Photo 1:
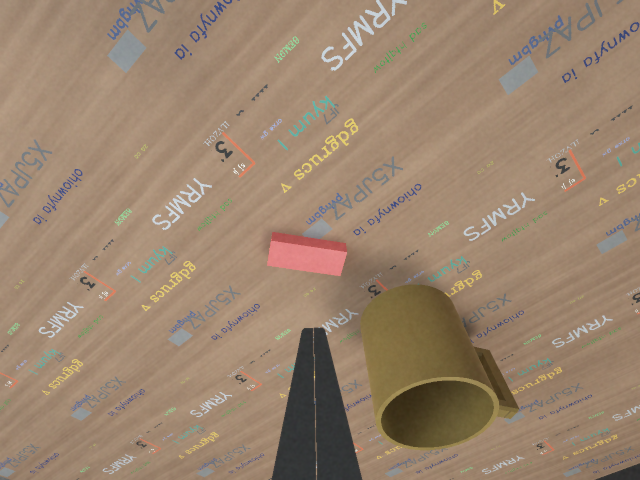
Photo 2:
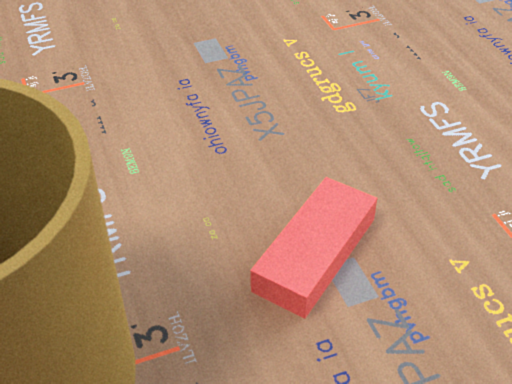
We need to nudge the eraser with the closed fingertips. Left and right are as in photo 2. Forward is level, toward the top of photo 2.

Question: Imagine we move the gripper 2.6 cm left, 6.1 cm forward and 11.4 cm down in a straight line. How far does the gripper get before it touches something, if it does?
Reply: All the way
